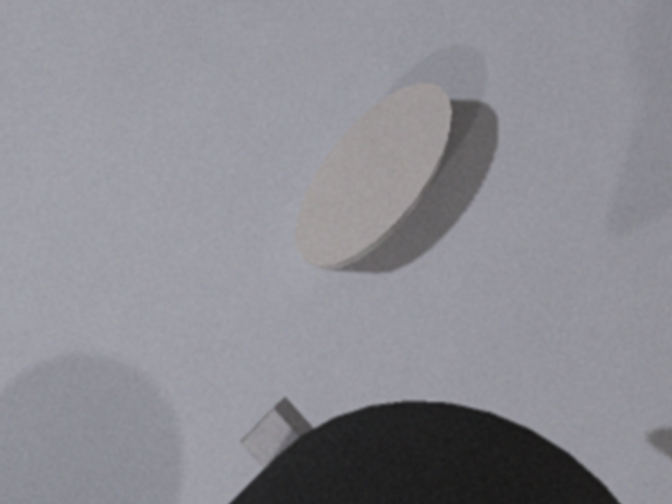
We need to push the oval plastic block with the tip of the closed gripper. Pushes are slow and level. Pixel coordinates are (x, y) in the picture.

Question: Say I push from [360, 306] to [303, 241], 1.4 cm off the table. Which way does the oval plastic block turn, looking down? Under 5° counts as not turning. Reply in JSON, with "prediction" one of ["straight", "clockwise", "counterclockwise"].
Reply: {"prediction": "clockwise"}
